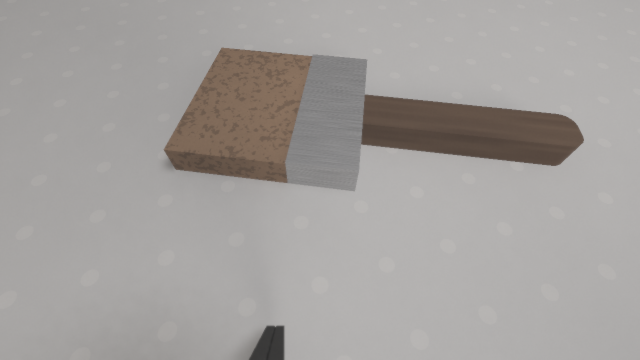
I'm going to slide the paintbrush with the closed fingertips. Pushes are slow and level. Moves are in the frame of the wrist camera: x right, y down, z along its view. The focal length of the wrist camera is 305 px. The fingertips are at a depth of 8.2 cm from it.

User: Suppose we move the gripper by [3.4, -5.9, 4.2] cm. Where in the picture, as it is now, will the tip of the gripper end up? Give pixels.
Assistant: [373, 139]

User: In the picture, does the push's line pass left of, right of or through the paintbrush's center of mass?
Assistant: Right of it

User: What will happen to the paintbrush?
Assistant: It slides, and turns counterclockwise by about 20° (seen from above).
